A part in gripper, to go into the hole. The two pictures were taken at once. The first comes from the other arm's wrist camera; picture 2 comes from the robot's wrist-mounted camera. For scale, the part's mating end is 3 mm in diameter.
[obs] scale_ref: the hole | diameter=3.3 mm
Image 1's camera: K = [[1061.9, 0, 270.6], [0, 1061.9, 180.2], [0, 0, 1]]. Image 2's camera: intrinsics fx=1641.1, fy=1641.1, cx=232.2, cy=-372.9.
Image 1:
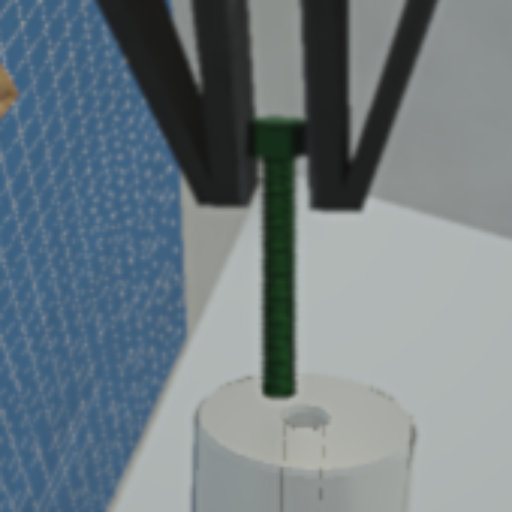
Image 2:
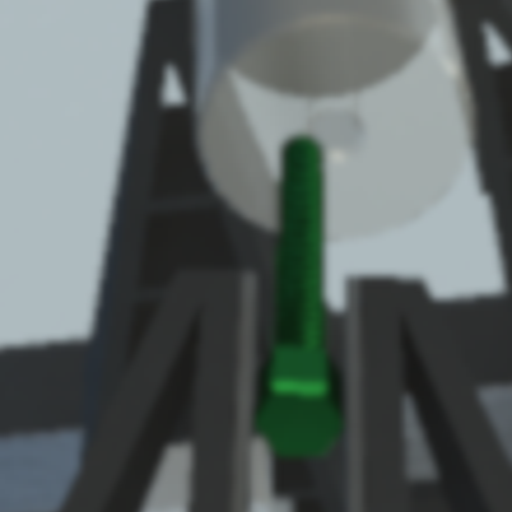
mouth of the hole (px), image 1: (305, 416)
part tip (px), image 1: (278, 393)
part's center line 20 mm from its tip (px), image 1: (278, 150)
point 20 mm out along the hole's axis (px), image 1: (320, 177)
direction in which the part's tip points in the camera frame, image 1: [0.00, 0.98, 0.18]
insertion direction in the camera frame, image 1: [-0.05, 0.97, 0.23]
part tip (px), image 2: (301, 151)
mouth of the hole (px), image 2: (335, 134)
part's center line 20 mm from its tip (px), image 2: (299, 387)
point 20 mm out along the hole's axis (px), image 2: (364, 377)
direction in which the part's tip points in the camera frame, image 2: [0.05, -0.32, 0.95]
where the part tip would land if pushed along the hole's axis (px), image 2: (300, 134)
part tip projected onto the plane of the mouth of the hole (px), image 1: (277, 412)

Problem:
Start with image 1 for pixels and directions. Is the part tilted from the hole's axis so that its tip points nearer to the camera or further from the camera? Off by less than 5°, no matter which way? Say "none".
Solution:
none

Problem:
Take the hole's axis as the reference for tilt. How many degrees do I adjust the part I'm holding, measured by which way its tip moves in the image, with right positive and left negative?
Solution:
-3°

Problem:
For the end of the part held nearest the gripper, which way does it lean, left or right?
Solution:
left
